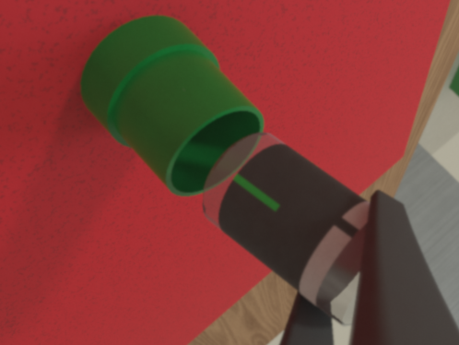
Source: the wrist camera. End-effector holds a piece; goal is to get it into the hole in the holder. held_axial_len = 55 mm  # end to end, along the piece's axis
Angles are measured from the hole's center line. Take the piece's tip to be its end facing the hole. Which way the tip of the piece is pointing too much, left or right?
It points too much to the left.
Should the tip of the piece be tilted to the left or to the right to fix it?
The tip should be tilted to the right.
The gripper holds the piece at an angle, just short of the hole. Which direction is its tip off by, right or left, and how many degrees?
Left, 9.4 degrees
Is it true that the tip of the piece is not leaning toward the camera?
Yes
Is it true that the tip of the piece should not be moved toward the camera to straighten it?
No
